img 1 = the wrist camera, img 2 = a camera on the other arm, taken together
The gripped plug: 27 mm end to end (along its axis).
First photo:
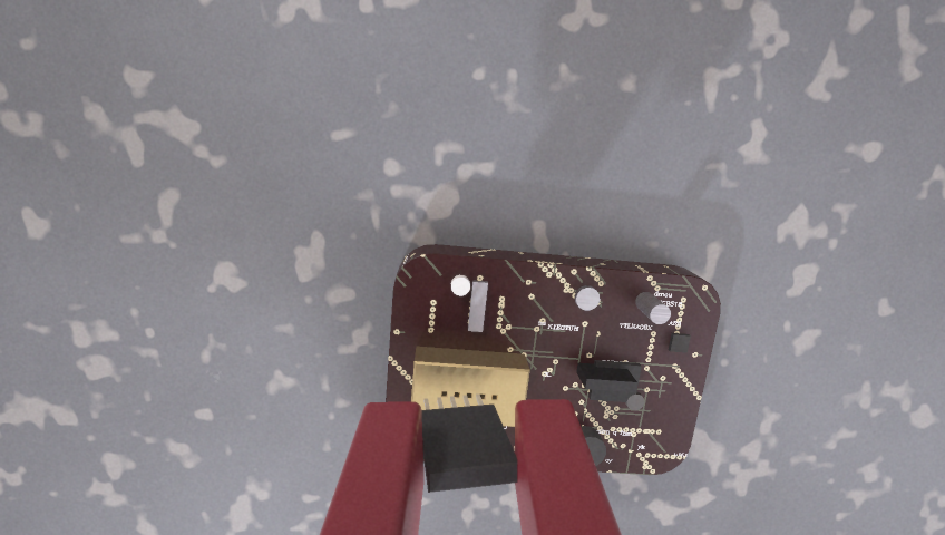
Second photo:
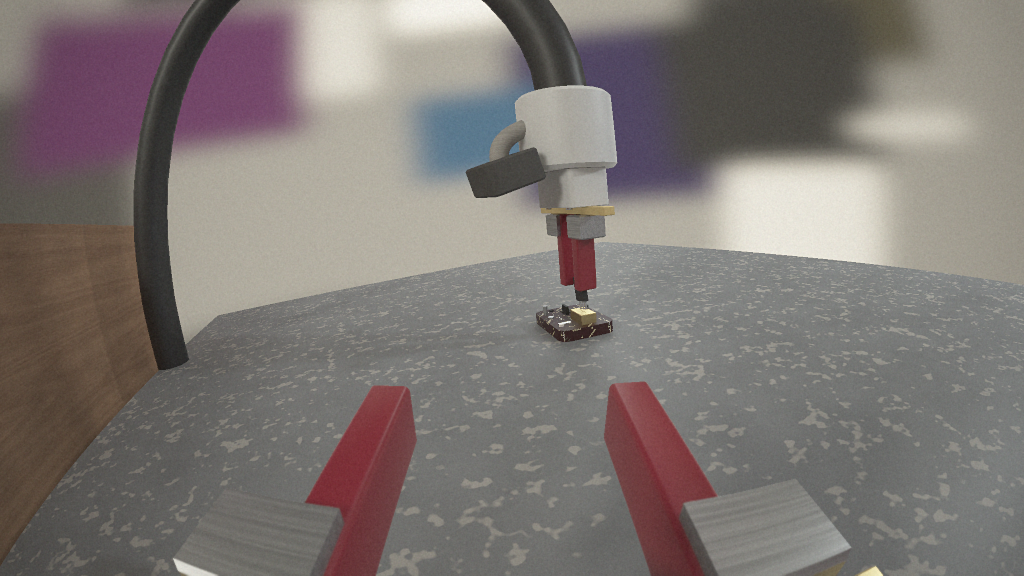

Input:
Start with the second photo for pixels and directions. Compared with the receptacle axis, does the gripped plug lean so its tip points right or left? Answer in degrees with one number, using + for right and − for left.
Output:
4.6
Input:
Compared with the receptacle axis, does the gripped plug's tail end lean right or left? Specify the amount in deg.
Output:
Left, 4.6°
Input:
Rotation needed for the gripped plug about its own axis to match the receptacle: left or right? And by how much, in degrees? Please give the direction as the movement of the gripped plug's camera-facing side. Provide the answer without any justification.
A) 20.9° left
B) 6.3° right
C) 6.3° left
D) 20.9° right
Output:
C
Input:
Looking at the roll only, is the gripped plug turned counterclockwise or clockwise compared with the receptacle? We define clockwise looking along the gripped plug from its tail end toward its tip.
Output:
Counterclockwise
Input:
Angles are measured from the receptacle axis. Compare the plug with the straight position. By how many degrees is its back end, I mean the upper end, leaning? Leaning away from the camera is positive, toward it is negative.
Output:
+4.7°
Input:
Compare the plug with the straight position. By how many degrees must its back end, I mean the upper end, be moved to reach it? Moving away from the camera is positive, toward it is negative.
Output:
-4.7°
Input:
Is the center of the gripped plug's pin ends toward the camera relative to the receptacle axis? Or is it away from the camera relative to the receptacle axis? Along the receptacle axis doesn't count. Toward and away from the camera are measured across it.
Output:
Toward
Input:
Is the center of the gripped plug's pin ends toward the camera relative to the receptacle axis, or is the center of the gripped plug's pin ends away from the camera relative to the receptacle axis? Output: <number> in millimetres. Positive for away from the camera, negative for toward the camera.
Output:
-3.5
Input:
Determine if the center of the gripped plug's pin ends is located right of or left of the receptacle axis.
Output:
Right
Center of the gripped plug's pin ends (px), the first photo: [452, 398]
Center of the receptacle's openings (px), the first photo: [469, 396]
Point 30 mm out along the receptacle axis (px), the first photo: [478, 493]
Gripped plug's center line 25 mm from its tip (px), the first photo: [472, 471]
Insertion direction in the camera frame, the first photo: [-0.05, -0.25, 0.97]
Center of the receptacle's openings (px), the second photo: [582, 311]
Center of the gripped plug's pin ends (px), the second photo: [583, 309]
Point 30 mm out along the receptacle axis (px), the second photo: [579, 274]
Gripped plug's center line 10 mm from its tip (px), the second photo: [581, 297]
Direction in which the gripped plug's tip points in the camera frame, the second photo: [0.18, 0.98, 0.10]
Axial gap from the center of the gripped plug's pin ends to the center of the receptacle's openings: 2.3 mm
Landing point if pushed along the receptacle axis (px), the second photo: [584, 312]
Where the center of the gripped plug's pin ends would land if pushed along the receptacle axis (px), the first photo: [451, 392]
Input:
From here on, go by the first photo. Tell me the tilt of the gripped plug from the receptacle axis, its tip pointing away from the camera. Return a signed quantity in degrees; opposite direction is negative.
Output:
1.5
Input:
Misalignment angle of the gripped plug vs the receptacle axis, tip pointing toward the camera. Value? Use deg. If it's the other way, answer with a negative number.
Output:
-1.5
